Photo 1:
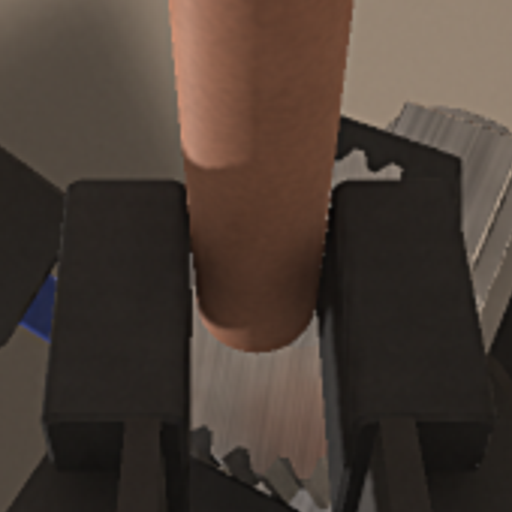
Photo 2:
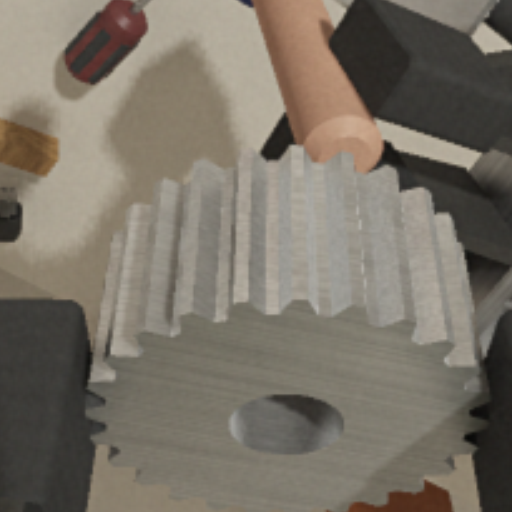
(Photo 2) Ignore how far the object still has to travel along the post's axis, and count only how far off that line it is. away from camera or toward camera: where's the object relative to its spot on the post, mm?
toward camera, 3.3 mm
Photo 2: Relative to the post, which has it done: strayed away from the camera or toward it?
toward
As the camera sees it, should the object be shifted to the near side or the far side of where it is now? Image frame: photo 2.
the far side
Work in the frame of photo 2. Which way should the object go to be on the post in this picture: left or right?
right
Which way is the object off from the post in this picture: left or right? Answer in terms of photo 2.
left
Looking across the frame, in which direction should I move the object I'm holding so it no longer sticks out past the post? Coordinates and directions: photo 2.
To the right.
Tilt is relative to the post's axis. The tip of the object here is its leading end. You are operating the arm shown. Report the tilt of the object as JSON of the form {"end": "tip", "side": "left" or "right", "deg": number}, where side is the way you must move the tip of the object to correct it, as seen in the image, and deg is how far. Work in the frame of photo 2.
{"end": "tip", "side": "left", "deg": 10}
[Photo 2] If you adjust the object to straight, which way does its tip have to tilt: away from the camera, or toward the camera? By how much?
Away from the camera, 3 degrees
